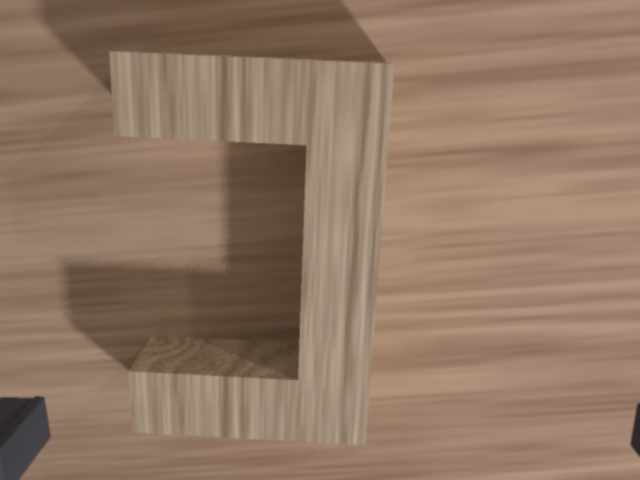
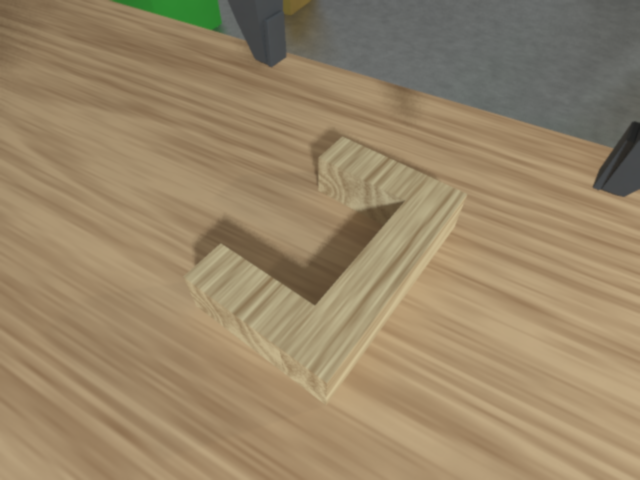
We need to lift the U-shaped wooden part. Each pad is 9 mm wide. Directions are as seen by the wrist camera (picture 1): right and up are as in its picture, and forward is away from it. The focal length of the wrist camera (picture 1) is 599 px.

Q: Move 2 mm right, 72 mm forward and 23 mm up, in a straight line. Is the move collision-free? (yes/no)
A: yes

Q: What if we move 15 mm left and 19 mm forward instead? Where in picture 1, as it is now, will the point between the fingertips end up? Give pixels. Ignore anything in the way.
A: (263, 392)

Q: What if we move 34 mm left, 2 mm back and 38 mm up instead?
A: (147, 210)

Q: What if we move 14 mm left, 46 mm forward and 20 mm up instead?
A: (277, 288)

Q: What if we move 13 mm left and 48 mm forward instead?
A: (283, 364)

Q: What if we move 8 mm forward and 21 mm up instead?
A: (335, 302)
